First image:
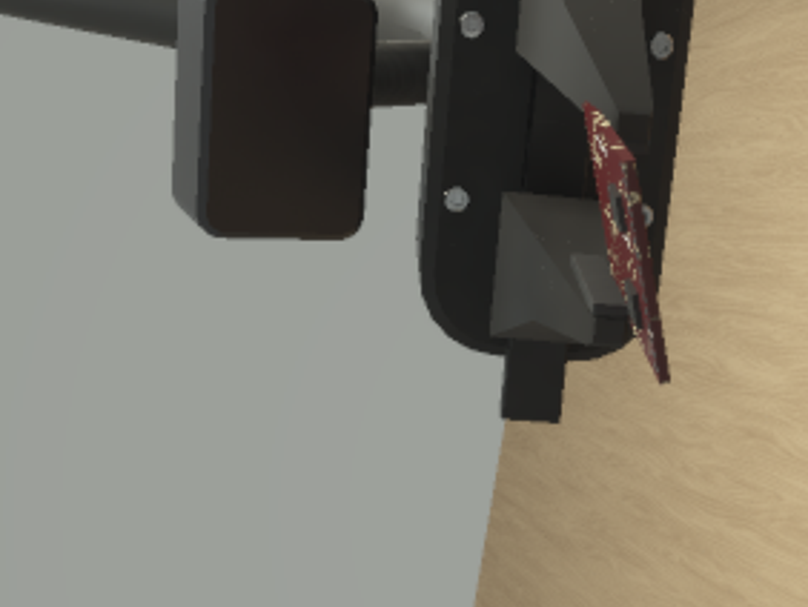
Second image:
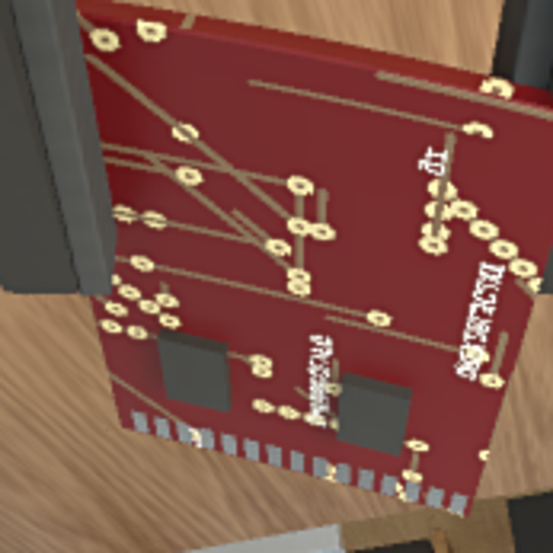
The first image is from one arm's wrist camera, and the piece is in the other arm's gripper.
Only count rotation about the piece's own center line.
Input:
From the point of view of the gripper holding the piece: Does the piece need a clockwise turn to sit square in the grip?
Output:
no
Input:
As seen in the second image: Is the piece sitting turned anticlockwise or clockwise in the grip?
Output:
clockwise
